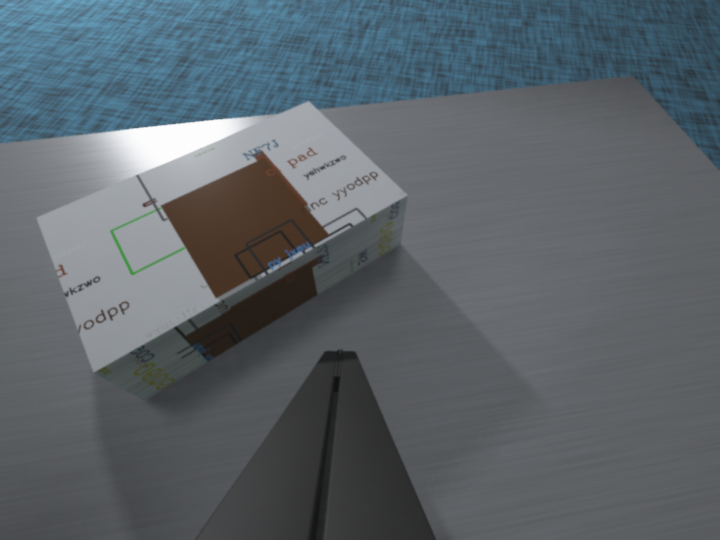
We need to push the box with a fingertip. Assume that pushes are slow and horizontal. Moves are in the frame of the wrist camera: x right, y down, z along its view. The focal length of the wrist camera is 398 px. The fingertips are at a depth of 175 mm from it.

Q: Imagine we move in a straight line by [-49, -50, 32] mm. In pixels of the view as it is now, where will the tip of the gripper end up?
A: [249, 246]

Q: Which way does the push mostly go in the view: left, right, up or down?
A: up

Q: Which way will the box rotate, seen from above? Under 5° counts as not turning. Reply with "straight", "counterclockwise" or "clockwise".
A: straight
